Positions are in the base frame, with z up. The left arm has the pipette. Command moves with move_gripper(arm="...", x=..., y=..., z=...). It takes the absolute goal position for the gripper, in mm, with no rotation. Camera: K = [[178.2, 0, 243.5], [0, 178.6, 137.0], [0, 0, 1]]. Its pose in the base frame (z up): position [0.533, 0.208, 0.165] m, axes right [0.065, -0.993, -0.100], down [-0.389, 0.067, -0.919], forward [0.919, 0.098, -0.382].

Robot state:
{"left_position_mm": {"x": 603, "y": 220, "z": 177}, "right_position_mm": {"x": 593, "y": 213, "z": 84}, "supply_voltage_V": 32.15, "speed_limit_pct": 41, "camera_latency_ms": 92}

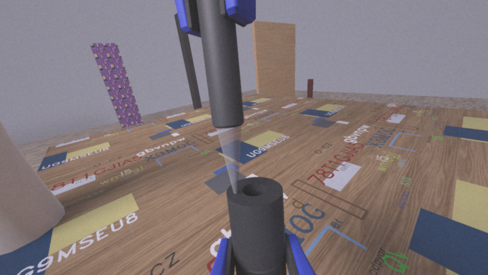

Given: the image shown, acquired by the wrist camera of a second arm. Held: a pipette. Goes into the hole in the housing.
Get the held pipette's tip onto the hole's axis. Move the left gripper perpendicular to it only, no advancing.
move_gripper(arm="left", x=605, y=212, z=177)
